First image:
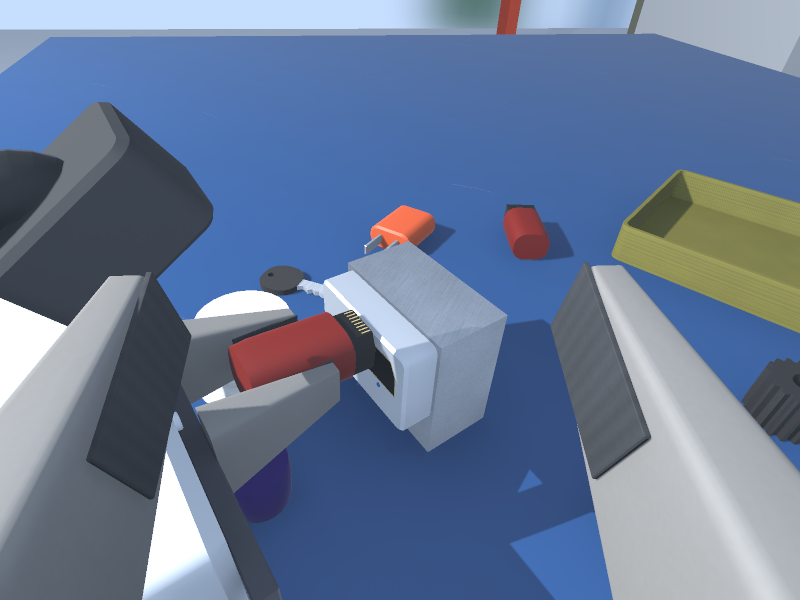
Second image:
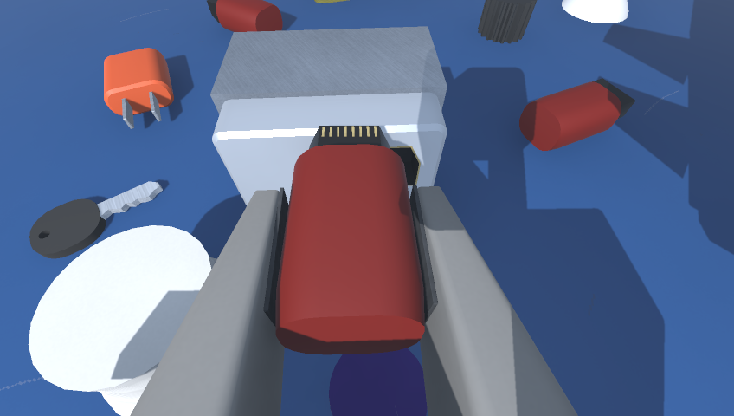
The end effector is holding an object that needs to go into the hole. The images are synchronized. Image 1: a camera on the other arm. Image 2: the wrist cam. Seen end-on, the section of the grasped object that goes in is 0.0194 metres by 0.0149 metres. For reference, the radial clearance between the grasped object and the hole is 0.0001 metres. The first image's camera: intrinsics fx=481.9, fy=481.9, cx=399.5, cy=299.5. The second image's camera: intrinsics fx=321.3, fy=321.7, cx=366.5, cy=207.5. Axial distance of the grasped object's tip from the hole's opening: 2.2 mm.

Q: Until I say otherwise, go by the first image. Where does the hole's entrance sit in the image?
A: [379, 365]
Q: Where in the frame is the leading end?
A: [361, 335]
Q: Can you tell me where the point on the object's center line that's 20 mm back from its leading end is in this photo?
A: [311, 354]
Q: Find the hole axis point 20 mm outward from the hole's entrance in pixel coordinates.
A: [331, 388]
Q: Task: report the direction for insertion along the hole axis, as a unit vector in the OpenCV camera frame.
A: [0.81, -0.34, 0.48]
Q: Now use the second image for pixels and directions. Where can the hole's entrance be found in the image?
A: [382, 168]
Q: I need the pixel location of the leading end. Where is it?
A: [349, 150]
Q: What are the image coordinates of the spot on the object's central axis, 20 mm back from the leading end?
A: [350, 214]
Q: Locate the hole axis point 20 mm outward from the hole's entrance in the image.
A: [389, 230]
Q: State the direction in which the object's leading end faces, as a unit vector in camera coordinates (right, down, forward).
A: [-0.04, -0.78, 0.62]
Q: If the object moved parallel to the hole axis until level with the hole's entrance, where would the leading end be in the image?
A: [349, 143]
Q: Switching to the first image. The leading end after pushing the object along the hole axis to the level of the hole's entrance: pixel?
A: [366, 333]
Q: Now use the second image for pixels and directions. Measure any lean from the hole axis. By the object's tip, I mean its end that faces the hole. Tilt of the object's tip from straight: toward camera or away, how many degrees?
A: Away, 3°
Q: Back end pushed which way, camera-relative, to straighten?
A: Away from the camera.
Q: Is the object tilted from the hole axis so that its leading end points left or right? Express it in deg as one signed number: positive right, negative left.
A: +1
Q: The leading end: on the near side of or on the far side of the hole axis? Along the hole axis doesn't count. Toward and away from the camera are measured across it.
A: Near side
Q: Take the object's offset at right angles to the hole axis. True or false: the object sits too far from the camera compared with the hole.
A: False
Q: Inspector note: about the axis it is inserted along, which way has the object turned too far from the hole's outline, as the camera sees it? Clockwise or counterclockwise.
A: clockwise
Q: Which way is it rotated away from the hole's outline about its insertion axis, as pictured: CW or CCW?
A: CW
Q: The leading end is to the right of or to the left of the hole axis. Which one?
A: Left
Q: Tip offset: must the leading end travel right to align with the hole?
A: Yes
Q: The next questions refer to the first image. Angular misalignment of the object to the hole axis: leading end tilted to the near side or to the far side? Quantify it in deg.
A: 2 degrees to the far side
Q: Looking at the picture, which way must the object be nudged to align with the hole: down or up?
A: Down
